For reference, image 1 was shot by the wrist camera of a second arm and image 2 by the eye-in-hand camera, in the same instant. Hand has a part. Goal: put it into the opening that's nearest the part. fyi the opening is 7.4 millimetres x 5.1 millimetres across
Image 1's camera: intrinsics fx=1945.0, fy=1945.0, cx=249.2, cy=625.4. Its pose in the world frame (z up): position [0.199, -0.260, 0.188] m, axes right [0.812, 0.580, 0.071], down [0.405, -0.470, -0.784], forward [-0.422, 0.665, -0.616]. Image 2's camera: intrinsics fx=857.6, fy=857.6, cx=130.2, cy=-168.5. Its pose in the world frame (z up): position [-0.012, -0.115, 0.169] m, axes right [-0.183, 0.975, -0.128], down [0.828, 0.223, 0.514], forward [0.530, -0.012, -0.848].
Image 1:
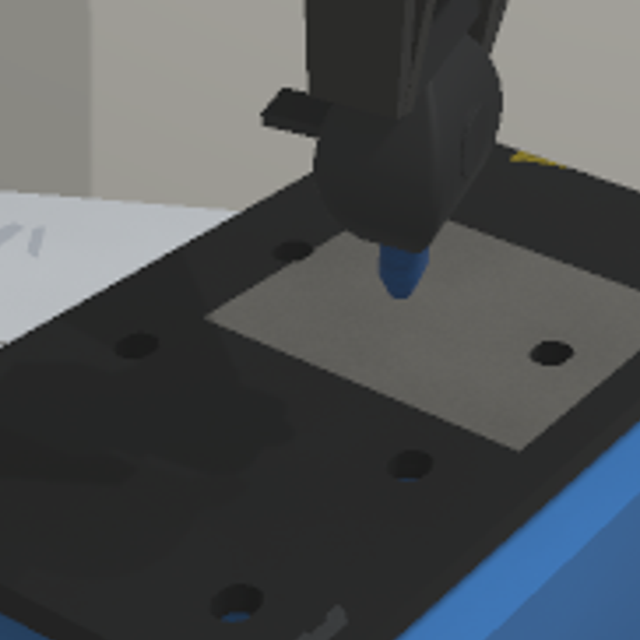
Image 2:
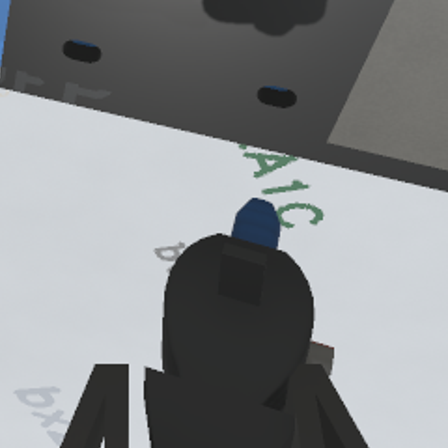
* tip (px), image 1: (402, 288)
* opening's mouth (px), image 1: (409, 465)
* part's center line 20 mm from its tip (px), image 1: (409, 137)
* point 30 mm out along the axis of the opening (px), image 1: (442, 244)
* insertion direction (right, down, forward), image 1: [-0.07, 0.78, 0.62]
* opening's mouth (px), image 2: (276, 96)
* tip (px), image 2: (261, 205)
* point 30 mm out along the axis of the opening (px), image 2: (280, 249)
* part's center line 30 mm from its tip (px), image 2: (220, 402)
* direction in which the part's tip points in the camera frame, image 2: [0.30, -0.48, 0.82]
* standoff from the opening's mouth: 25 mm
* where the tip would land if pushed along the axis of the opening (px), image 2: (261, 83)
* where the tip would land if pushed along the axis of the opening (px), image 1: (378, 470)

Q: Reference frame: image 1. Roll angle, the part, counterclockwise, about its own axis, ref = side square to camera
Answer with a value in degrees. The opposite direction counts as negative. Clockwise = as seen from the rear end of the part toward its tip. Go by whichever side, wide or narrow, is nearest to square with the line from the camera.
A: -20

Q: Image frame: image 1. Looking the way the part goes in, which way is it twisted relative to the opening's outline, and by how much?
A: Counterclockwise, 11°

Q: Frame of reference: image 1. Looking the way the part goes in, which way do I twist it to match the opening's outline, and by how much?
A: Clockwise, 11°

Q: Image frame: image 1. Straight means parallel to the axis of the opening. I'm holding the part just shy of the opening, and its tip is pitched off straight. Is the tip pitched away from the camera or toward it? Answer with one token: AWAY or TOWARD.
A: AWAY

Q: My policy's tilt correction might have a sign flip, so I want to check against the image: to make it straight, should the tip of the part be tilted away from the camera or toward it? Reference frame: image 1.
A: The tip should be tilted toward the camera.

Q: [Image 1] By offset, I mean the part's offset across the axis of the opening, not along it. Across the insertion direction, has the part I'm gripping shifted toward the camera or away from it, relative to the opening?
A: It has shifted toward the camera.

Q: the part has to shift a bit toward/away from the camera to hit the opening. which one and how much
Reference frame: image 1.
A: away, 2 mm

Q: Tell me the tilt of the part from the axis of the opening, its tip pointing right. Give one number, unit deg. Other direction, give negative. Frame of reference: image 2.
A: 10
